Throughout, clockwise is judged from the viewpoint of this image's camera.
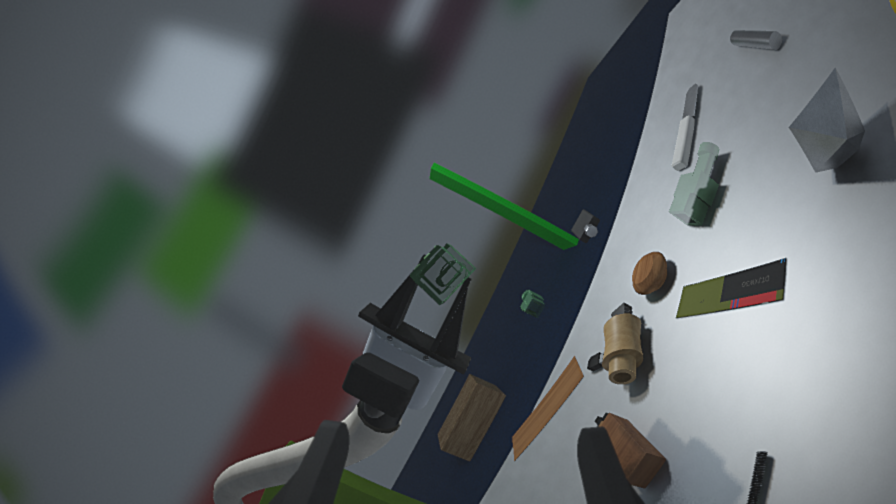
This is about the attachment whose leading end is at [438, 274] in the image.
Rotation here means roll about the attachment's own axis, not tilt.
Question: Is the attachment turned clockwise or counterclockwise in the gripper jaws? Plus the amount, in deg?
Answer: 15° clockwise

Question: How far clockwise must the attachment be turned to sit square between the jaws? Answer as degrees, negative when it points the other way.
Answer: -15

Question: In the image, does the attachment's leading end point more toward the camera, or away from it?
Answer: Toward
